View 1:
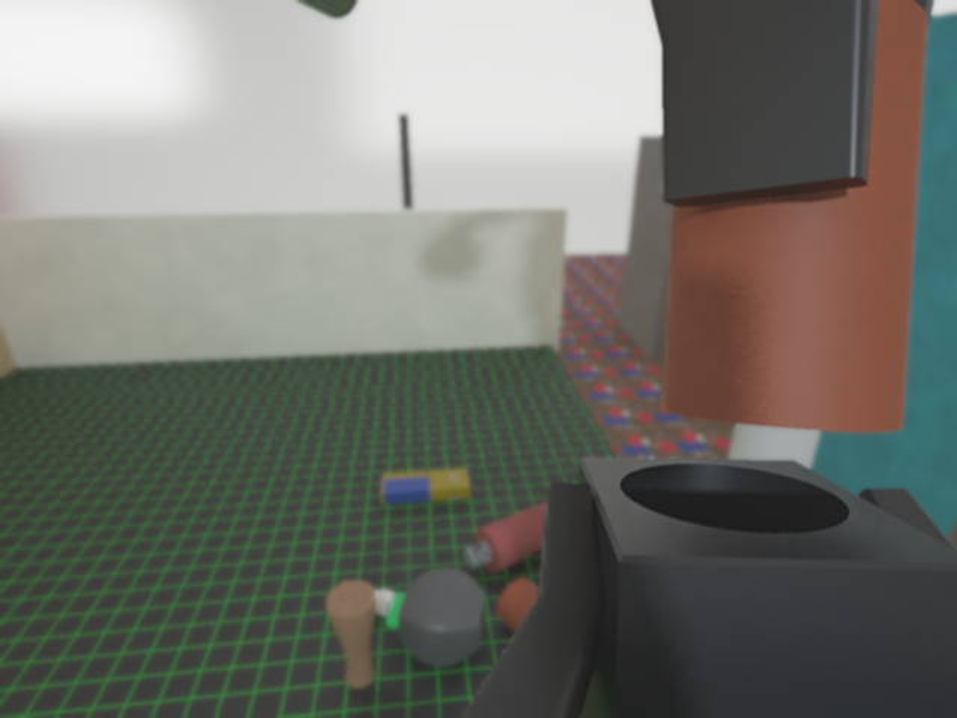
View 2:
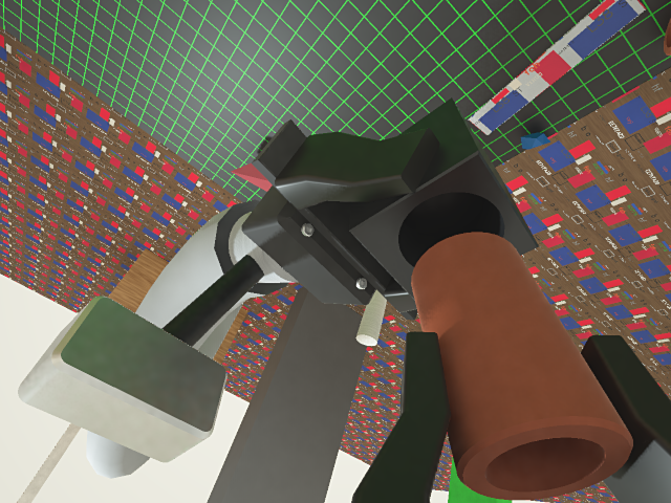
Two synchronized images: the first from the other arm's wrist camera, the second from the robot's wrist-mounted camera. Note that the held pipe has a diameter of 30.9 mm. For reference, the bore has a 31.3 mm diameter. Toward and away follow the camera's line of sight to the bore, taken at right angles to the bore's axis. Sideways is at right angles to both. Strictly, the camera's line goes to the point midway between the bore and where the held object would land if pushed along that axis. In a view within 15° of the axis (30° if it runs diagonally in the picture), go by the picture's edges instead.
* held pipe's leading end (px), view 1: (772, 415)
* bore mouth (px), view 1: (726, 492)
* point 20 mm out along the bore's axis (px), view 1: (731, 359)
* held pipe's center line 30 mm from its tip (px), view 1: (783, 209)
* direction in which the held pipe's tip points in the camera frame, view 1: [-0.04, 1.00, 0.03]
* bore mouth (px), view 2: (450, 237)
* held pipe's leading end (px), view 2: (465, 276)
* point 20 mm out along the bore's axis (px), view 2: (462, 282)
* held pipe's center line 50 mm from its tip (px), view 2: (537, 451)
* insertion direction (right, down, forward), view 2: [0.06, -0.62, 0.78]
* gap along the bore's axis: 12 mm
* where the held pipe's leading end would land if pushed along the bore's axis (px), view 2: (457, 250)
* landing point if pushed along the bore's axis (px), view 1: (768, 494)
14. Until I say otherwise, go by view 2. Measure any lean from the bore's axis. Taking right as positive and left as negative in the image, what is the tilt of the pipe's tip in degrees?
-5°
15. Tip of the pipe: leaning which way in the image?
Left
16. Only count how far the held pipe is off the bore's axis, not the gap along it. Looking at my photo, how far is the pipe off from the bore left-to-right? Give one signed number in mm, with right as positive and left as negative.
+1 mm
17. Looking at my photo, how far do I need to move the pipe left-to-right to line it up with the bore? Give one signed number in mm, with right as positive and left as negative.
-1 mm
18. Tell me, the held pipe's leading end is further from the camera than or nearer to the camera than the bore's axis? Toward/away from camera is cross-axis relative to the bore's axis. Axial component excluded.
further
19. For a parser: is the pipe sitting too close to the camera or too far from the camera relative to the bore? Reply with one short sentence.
It is too far from the camera.
